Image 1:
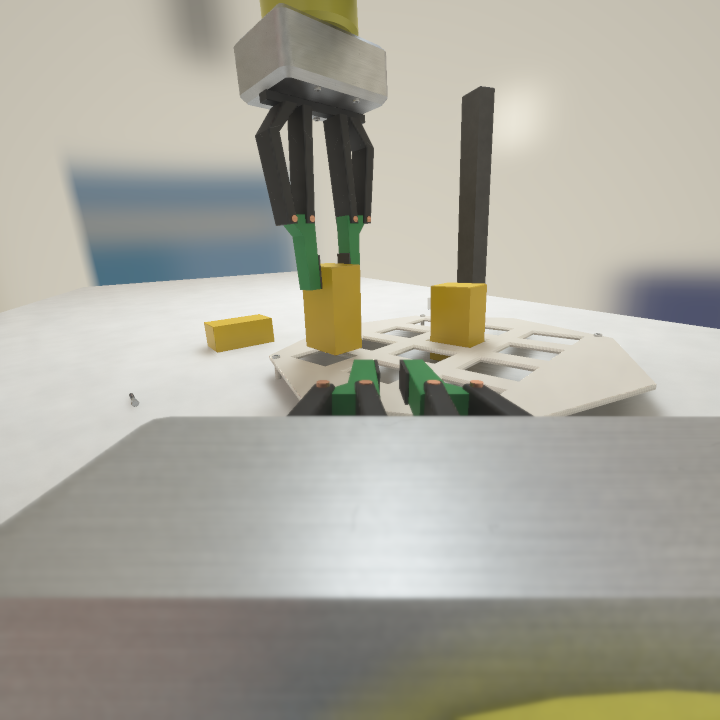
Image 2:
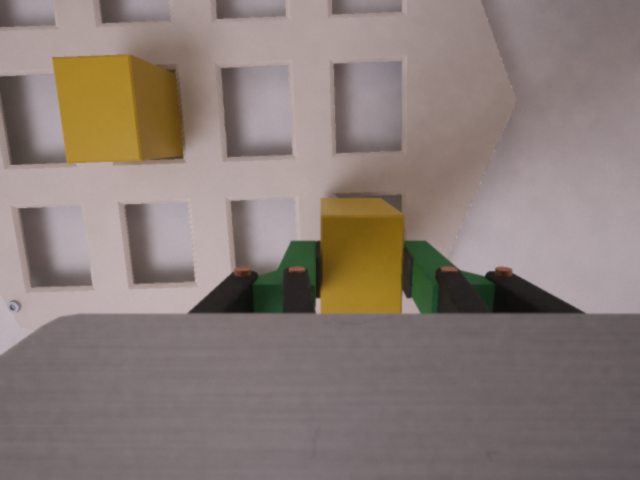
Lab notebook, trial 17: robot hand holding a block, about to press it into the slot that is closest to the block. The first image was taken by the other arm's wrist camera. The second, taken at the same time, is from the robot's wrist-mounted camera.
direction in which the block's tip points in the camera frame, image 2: [0.00, -0.17, 0.98]
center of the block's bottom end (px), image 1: (333, 347)
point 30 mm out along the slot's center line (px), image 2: (377, 251)
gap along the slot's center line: 5 mm
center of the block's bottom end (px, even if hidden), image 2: (350, 237)
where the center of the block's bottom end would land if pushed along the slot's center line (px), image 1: (334, 353)

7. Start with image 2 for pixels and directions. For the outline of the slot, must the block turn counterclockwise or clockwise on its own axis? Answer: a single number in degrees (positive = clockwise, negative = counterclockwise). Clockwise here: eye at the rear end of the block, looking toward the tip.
-2.0

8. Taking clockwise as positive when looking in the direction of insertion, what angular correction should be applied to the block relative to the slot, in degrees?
-2.0°

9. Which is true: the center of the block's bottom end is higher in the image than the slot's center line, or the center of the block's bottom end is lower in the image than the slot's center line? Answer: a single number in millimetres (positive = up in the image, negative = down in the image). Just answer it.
1

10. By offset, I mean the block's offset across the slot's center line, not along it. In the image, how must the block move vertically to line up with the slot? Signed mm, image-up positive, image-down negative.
-1 mm
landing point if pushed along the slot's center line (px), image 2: (349, 235)
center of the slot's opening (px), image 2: (370, 237)
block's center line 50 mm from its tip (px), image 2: (358, 259)
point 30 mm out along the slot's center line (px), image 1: (320, 320)

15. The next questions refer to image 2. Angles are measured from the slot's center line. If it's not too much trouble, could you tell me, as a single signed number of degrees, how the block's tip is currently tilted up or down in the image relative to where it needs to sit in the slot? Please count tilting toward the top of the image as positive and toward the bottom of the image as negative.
-2.1°

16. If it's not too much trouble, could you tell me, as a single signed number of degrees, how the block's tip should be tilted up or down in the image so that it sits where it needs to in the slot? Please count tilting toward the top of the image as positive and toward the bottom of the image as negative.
+2.1°
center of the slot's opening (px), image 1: (323, 355)
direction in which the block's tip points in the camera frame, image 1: [0.02, 0.95, 0.32]
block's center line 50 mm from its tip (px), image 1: (331, 287)
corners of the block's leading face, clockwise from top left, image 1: (307, 346), (332, 340), (360, 348), (335, 355)
